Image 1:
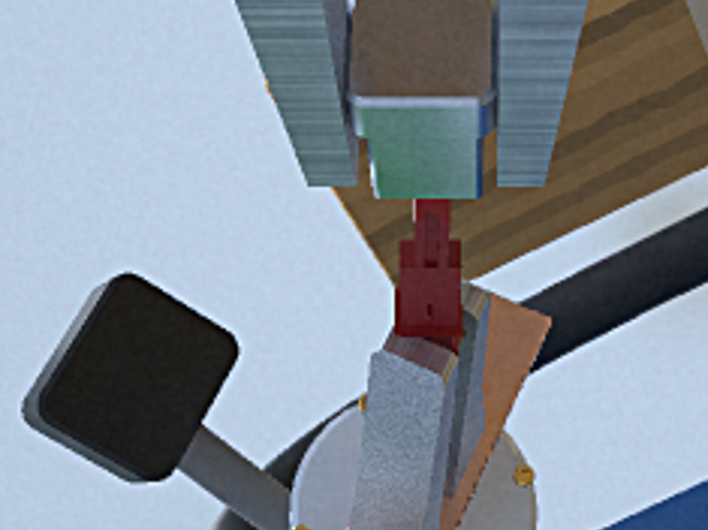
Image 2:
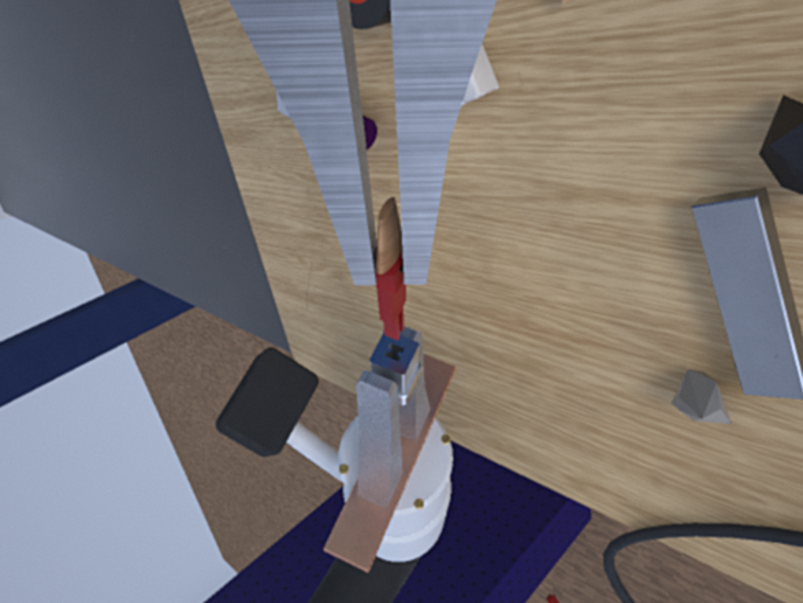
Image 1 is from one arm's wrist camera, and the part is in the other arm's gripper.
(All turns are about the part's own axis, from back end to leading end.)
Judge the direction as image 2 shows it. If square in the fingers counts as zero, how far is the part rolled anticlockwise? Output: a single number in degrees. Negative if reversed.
-26

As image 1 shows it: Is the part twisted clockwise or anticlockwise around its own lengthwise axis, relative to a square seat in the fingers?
Anticlockwise

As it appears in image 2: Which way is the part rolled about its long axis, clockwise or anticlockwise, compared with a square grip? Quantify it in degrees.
26° clockwise
